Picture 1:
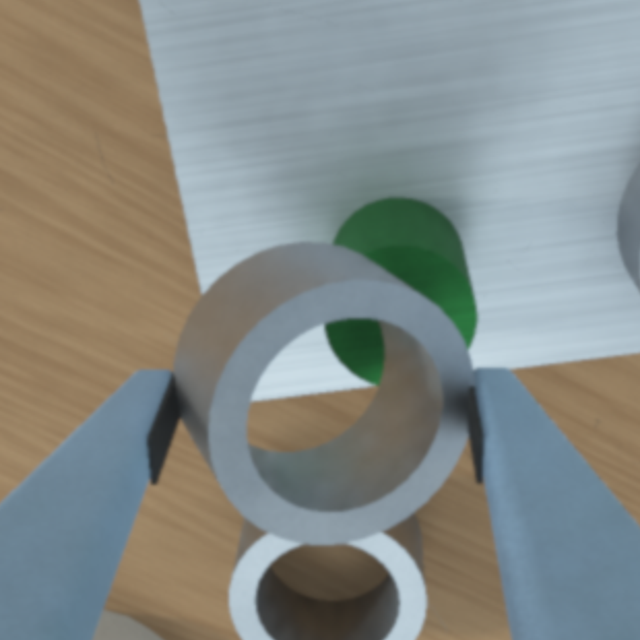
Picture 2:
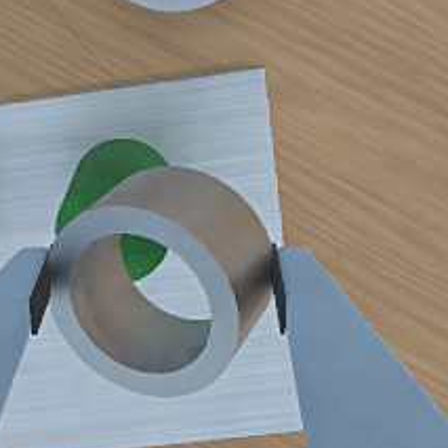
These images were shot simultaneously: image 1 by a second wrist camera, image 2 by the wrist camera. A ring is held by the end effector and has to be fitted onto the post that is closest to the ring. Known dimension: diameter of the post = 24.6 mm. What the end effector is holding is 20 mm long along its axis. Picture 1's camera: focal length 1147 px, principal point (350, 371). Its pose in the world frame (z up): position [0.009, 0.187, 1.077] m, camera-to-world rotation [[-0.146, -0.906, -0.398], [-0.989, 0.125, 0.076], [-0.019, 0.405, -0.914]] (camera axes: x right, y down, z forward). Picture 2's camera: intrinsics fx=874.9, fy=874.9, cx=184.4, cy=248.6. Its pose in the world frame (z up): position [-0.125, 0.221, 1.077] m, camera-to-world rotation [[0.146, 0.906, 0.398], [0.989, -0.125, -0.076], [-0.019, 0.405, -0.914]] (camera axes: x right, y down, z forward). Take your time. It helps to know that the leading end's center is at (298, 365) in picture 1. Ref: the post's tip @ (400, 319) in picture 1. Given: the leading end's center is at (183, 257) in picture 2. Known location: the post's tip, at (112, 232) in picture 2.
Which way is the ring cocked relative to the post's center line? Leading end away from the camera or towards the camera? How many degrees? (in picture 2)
6 degrees towards
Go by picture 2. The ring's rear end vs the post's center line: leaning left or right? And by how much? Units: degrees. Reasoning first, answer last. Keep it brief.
Leading end at (183, 257)
20 mm back along its center line: (138, 304)
If it were straight, that would be at (181, 304)
The difference has a component of 41.8 px left
At about 5.72 px/mm, that's 41.8 / 5.72 = 7.3 mm
Its rear end leans asin(7.3 / 20) = 21° that way, so its leading end points right
=> 21 degrees left
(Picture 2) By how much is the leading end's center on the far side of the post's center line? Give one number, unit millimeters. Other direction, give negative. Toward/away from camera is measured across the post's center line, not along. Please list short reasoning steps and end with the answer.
Picture 2: leading end at (183, 257), post at (112, 232)
Picture 1: leading end at (298, 365), post at (400, 319)
Let g be the gap along the axis, d the offset away from picture 2's camera, and s the offset to the right in picture 2
s ≈ 14.9 mm
In picture 2 it looks 1.3 mm out along the axis: 0.4 g + 0.91 d - 0.09 s = 1.3
In picture 1 it looks 6.0 mm out along the axis: 0.36 g - 0.91 d - 0.2 s = 6.0
Solving: g = 15.3 mm, d = -3.8 mm
=> -3.8
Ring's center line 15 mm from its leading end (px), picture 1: (333, 402)
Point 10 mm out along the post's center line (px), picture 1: (401, 343)
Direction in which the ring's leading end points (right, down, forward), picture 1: [-0.36, -0.34, 0.87]
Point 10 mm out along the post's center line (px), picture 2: (108, 252)
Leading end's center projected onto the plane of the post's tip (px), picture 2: (185, 226)
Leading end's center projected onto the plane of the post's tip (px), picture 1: (304, 327)
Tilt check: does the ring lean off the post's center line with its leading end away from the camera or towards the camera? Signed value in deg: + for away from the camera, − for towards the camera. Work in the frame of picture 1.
+4
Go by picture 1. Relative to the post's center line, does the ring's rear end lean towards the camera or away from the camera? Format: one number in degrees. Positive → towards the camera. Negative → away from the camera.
+4
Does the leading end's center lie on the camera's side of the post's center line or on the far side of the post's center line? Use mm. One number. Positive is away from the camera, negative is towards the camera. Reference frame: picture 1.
+2.2
